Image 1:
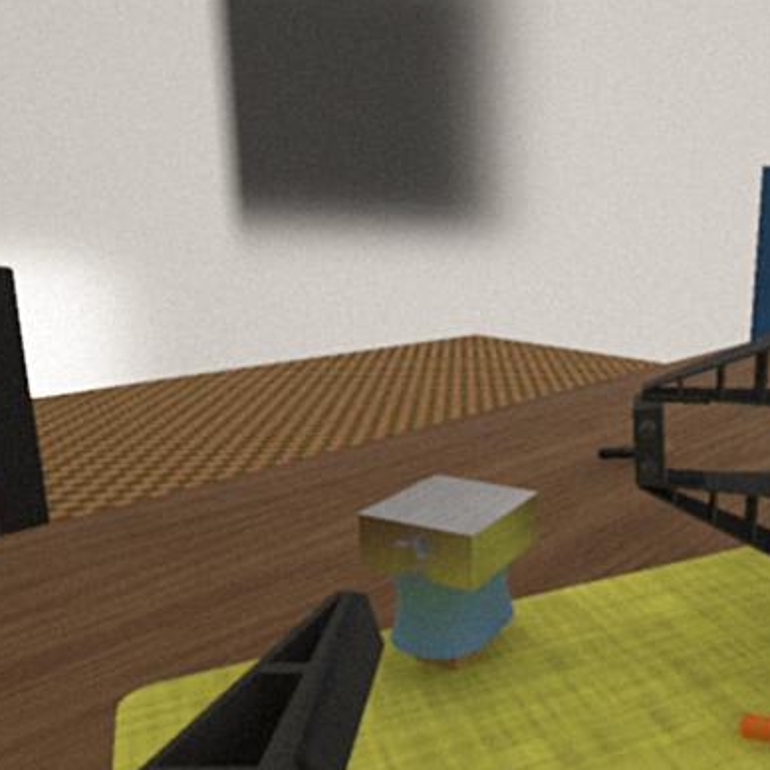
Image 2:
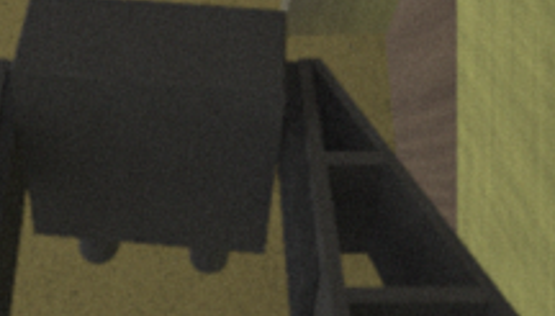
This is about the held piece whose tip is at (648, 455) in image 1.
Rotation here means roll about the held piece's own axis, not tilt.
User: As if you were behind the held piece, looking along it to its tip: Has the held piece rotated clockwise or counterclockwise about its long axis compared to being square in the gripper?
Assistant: Clockwise

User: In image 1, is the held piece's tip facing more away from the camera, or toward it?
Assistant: Toward
